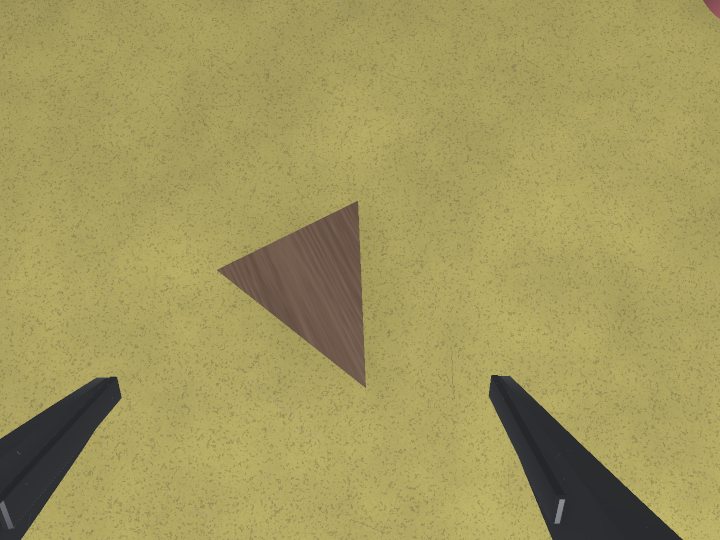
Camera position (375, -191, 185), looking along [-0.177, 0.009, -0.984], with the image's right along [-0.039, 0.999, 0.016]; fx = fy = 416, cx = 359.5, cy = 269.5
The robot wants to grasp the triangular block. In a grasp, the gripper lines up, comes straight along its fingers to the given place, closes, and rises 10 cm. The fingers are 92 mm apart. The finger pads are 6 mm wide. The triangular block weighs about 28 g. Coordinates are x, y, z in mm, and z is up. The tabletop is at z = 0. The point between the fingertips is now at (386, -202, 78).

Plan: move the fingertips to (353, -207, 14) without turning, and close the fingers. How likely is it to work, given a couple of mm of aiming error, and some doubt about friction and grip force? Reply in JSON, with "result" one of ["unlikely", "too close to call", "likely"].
{"result": "likely"}

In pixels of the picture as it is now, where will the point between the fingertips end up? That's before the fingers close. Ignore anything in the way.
(317, 288)

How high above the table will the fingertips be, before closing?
14 mm

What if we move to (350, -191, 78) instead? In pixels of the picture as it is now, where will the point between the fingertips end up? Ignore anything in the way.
(358, 246)

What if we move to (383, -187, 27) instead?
(363, 366)

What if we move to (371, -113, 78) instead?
(658, 339)

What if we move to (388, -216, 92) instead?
(233, 399)
